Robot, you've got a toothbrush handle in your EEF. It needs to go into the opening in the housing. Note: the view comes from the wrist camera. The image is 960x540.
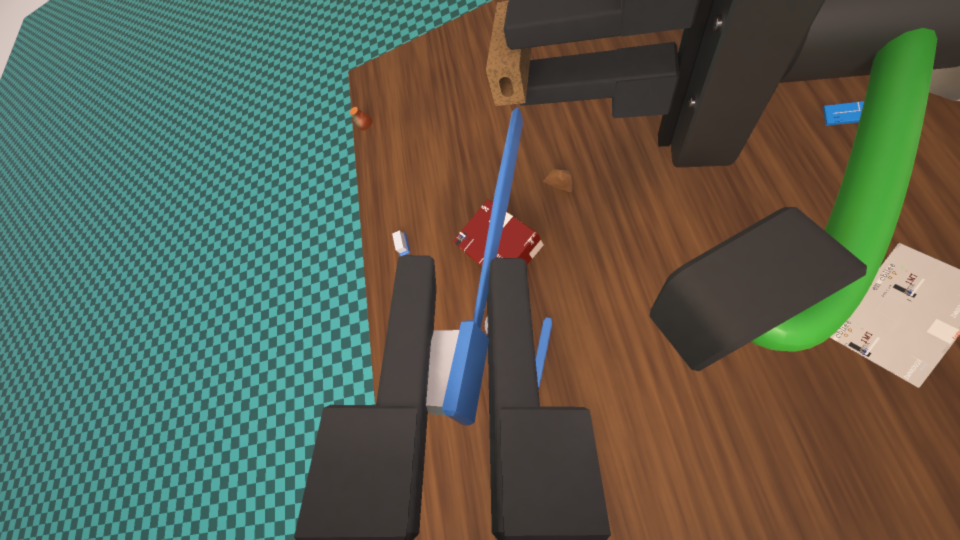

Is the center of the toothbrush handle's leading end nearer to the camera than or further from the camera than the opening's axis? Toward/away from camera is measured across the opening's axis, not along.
further

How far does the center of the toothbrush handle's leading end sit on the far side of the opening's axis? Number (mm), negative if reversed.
5

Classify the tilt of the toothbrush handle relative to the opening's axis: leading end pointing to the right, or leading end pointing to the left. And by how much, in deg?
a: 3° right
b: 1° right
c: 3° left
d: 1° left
a

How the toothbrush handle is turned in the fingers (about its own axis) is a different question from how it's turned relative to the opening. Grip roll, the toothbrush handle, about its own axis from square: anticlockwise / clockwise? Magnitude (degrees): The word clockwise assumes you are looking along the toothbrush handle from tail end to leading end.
anticlockwise, 27°

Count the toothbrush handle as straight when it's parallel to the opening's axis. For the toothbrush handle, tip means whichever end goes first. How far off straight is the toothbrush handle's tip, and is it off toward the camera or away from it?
11°, away from the camera

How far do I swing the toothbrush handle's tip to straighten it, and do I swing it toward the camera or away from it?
11°, toward the camera

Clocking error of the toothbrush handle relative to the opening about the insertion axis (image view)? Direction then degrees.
CCW 12 deg

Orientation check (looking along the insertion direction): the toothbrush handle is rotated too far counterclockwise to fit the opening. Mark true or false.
True

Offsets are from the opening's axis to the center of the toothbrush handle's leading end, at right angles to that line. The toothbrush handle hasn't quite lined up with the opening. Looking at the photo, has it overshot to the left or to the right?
It has overshot to the right.

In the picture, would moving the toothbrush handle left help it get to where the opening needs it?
Yes

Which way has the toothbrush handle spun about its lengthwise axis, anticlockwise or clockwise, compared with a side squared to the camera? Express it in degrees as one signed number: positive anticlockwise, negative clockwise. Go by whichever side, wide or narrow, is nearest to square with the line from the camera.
29

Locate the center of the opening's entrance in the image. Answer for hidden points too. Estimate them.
[506, 87]

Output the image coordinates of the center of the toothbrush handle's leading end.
[518, 112]

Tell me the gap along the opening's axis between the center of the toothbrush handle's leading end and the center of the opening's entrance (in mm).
8 mm

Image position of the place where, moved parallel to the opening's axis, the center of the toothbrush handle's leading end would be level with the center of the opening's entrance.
[520, 98]

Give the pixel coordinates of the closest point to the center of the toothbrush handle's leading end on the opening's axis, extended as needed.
[504, 101]
